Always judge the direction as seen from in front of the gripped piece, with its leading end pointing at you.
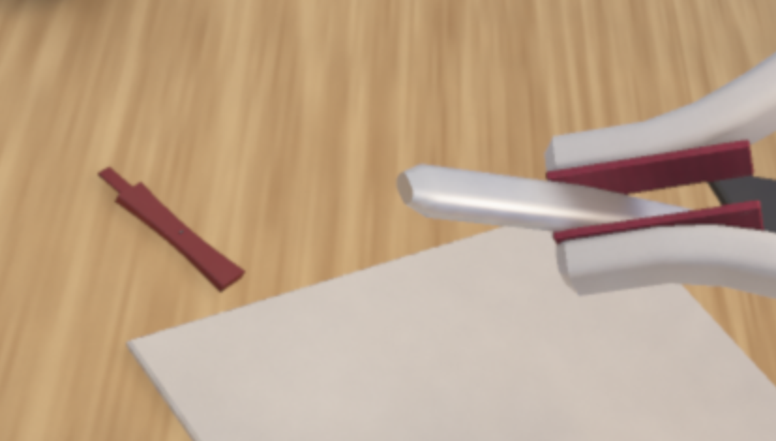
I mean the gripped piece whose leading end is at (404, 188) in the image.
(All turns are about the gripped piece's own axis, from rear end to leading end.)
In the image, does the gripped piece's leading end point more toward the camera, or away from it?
toward

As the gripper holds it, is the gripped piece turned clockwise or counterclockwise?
counterclockwise

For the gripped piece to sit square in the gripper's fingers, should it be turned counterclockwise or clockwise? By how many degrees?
clockwise, 23.9°
